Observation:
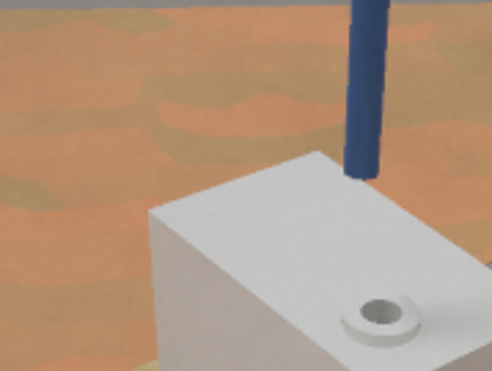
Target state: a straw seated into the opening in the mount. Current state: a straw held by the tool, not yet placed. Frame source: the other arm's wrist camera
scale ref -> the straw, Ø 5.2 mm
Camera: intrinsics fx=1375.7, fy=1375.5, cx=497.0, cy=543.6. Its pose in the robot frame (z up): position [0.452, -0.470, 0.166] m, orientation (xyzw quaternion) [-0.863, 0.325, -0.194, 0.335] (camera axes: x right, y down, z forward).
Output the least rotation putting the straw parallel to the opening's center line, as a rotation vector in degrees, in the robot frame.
[2, -2, 0]

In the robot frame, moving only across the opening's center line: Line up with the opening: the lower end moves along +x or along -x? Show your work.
Move right ≈ 4.4 mm, along [0.74, -0.67, 0.00]
Move to the far side ≈ -1.0 mm, along [0.67, 0.74, 0.00]
x: 4.4 × 0.74 + -1.0 × 0.67 = 2.6 mm
So: +x

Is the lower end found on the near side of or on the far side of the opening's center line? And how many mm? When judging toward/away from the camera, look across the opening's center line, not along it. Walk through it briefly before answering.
Lower end at [361, 172], opening at [381, 311]
Gap along the axis ≈ 23.7 mm
Pushed straight in, it lands at [354, 306]
Its miss has a component of 3.6 px to the far side
Scale that way ≈ 3.73 px/mm
Offset = 3.6 / 3.73 = 1.0 mm
So: far side, 1.0 mm

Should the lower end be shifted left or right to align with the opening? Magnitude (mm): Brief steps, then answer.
Lower end at [361, 172], opening at [381, 311]
Gap along the axis ≈ 23.7 mm
Pushed straight in, it lands at [354, 306]
Its miss has a component of 27.9 px left
Scale that way ≈ 6.37 px/mm
Offset = 27.9 / 6.37 = 4.4 mm
So: right, 4.4 mm

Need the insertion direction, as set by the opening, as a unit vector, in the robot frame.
[0.00, 0.00, -1.00]

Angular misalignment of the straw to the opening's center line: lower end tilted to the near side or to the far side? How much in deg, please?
near side, 3°

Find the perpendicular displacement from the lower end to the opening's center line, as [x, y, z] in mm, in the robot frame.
[2.6, -3.7, 0.0]
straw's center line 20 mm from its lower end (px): [368, 37]
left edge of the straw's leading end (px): [343, 170]
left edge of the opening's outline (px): [360, 310]
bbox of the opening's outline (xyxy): [360, 299, 402, 324]
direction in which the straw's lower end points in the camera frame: [-0.12, 0.74, 0.66]
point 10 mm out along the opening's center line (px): [385, 258]
